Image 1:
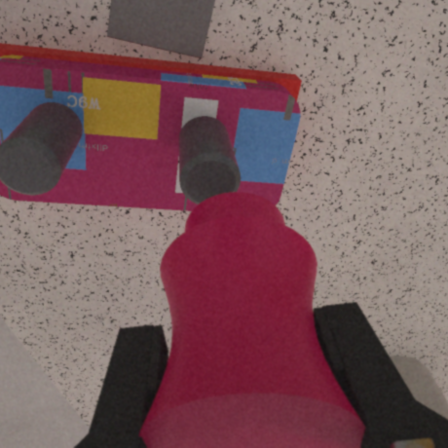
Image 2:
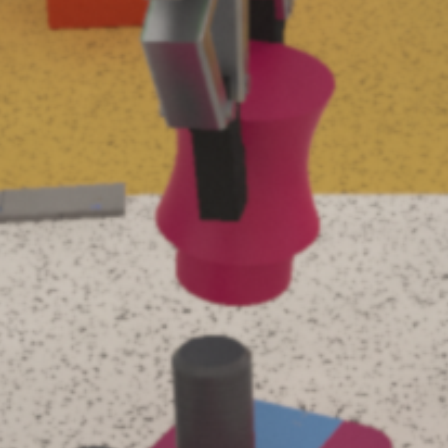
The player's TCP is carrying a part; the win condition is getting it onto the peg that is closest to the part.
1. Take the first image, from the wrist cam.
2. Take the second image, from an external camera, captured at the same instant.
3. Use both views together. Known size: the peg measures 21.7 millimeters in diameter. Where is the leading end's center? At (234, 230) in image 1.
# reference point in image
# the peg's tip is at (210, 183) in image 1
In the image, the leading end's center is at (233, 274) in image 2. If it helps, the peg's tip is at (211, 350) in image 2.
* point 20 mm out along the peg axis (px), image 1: (216, 216)
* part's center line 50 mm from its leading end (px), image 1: (248, 405)
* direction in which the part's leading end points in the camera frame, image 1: [0.00, -0.58, 0.81]
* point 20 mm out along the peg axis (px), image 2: (208, 283)
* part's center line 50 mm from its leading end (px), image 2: (246, 104)
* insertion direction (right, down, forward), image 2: [0.06, 0.88, 0.47]
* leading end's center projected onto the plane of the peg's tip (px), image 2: (235, 343)
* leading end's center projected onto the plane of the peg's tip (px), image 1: (226, 194)
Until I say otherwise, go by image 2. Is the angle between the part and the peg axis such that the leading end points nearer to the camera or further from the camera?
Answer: further
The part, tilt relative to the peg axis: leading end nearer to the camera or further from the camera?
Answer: further
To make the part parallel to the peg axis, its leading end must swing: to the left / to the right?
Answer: right
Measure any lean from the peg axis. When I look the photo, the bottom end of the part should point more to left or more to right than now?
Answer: right
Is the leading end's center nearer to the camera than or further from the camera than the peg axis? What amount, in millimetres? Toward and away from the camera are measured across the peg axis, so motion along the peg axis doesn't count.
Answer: further, 4 mm
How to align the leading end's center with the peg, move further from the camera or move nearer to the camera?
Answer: nearer
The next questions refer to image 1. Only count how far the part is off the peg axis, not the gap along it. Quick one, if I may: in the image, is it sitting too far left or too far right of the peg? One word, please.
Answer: right
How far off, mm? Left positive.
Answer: -5 mm
